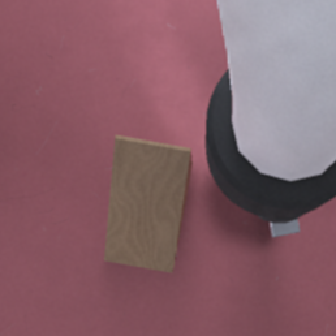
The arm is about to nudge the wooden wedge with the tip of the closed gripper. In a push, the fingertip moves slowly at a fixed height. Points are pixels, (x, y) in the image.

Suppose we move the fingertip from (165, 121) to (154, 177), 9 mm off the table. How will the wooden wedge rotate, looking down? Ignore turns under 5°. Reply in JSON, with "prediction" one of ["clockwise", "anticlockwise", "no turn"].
{"prediction": "no turn"}
